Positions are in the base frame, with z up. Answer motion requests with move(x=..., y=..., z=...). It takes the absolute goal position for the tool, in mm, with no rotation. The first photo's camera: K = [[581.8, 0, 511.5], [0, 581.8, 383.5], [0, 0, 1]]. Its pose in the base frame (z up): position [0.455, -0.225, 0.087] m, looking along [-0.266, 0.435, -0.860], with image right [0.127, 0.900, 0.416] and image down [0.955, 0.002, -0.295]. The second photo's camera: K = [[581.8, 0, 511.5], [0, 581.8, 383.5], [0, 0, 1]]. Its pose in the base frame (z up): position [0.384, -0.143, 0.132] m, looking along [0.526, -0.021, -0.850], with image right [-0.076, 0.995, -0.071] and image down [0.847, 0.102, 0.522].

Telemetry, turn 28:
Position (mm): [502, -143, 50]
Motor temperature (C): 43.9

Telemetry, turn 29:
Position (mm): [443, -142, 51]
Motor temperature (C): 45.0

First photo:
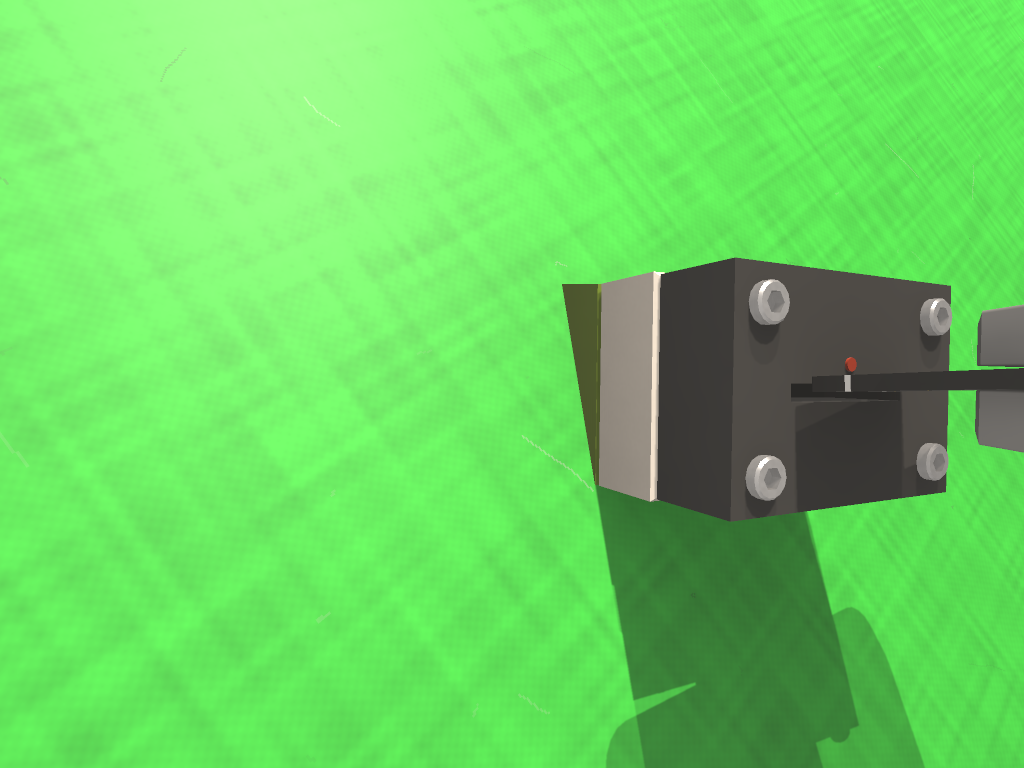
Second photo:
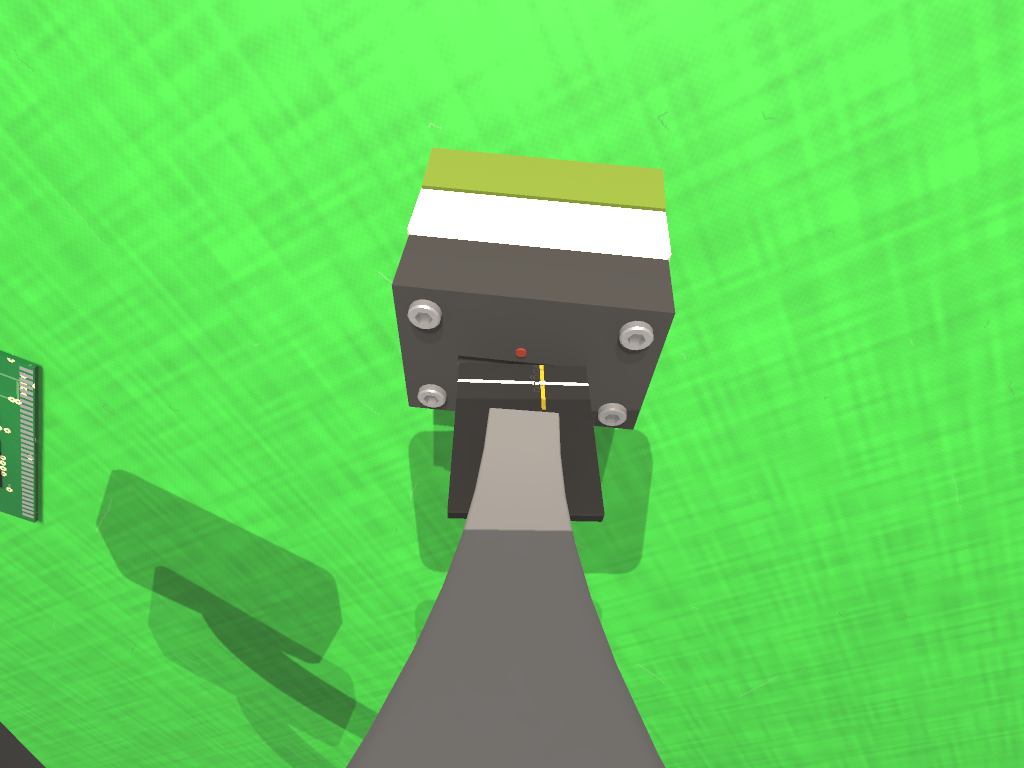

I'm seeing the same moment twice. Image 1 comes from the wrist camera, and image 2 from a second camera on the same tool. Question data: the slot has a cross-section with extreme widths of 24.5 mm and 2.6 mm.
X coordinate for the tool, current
443
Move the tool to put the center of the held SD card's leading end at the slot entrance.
move(x=444, y=-143, z=49)
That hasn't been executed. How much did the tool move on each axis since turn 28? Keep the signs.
[-59, 1, 1]
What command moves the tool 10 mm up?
move(x=443, y=-142, z=61)
